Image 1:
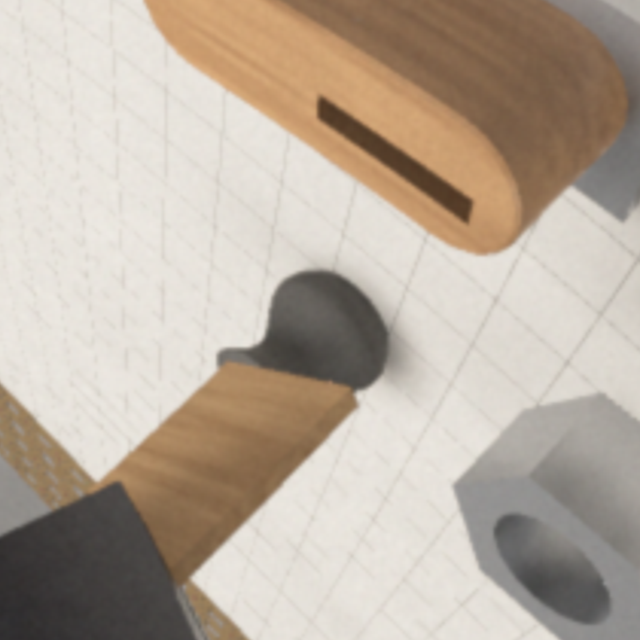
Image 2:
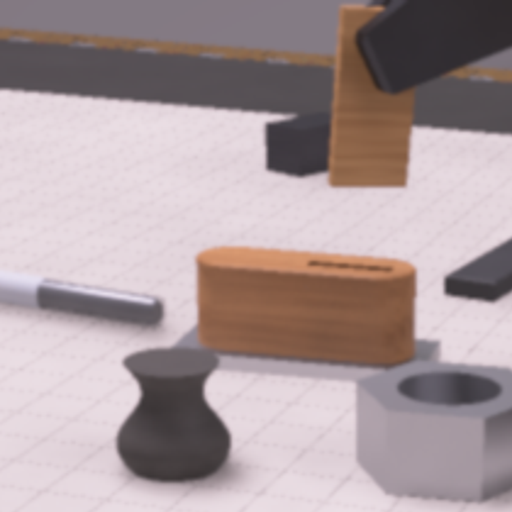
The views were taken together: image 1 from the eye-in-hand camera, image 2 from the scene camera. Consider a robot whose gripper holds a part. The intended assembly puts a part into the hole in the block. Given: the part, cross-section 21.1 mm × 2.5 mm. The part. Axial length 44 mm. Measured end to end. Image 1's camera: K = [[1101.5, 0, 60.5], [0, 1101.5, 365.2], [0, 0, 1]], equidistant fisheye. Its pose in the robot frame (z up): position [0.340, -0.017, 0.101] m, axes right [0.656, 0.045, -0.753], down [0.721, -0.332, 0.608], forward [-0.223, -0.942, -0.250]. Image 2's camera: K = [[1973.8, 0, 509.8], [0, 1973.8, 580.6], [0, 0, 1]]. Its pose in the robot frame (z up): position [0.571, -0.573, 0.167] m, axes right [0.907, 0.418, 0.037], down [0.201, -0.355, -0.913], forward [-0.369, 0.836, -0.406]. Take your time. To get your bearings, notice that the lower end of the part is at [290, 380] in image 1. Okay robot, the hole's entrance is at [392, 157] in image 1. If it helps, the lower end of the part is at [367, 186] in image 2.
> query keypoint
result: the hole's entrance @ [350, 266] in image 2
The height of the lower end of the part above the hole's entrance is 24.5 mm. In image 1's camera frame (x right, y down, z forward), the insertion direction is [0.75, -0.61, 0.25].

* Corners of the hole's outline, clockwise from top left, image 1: [318, 92], [474, 200], [467, 225], [316, 118]
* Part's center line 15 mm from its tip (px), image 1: [200, 469]
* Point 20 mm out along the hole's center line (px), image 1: [274, 256]
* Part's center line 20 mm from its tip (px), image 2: [373, 107]
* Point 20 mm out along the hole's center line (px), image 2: [350, 191]
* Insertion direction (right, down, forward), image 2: [-0.04, 0.91, 0.41]
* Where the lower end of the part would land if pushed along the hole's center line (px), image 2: [367, 279]
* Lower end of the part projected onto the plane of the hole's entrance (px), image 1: [427, 255]
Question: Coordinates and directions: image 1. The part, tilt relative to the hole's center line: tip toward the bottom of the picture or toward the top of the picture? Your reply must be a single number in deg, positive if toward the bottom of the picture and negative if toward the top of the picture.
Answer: -2
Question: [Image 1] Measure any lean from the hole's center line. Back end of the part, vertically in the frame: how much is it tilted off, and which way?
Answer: 2°, down
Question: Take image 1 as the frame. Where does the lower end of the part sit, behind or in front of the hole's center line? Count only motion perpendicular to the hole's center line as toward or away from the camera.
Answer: Behind
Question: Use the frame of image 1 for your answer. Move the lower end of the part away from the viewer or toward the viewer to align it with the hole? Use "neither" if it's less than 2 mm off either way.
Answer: Toward
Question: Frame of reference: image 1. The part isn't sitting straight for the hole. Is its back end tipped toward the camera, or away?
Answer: Toward
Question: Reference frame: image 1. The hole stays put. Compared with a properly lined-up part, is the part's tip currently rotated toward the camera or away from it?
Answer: The tip is rotated 3° away from the camera.
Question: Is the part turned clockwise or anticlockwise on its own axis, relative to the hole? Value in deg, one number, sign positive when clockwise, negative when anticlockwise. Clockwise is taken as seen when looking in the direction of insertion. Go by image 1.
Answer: -37
